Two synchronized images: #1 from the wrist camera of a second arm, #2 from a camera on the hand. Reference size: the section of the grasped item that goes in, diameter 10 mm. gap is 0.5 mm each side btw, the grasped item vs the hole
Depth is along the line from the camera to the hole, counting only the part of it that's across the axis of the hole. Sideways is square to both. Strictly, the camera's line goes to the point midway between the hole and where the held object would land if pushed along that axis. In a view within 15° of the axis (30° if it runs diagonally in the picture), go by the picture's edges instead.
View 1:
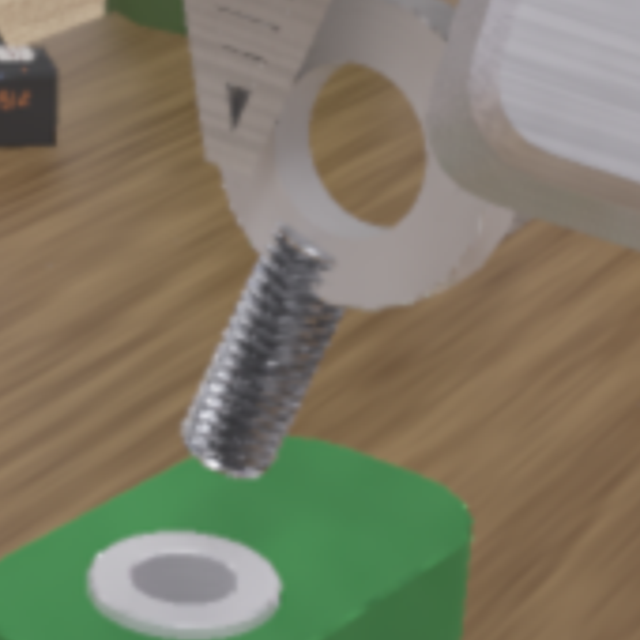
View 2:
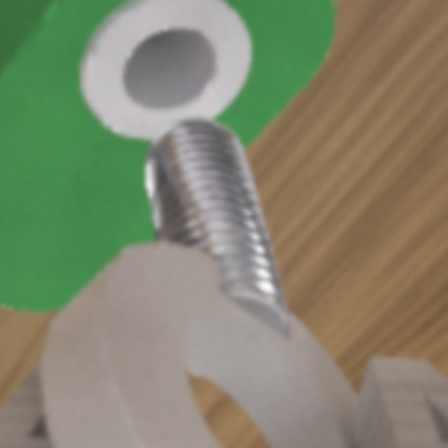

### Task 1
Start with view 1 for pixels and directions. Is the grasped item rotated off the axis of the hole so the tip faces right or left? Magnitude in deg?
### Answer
left, 18°

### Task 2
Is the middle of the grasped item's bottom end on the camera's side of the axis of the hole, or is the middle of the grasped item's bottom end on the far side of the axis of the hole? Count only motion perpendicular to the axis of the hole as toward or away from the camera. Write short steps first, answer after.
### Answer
View 1: tip at (225, 449), hole at (184, 576)
View 2: tip at (195, 157), hole at (171, 71)
Let g be the gap along the axis, d the offset away from view 1's camera, and s the offset to the right in view 1
s ≈ 3.4 mm
In view 1 it looks 12.8 mm out along the axis: 0.88 g + 0.48 d = 12.8
In view 2 it looks -3.4 mm across the axis (right is positive): -0.58 d - 0.81 s = -3.4
Solving: g = 13.9 mm, d = 1.1 mm
Answer: far side

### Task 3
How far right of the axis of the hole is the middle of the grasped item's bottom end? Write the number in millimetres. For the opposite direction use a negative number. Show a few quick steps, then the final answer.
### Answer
Tip at (225, 449), hole at (184, 576)
Gap along the axis ≈ 14.1 mm
Pushed straight in, it lands at (217, 573)
Its miss has a component of 33.2 px right
Scale that way ≈ 9.77 px/mm
Offset = 33.2 / 9.77 = 3.4 mm
Answer: 3.4

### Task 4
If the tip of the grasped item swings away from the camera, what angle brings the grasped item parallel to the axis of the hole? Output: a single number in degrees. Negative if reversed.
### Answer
-7
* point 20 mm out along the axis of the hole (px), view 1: (193, 398)
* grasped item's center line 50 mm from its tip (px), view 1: (423, 21)
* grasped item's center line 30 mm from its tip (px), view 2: (234, 373)
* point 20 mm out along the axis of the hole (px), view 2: (254, 183)
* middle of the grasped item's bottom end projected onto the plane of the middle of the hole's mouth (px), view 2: (141, 82)
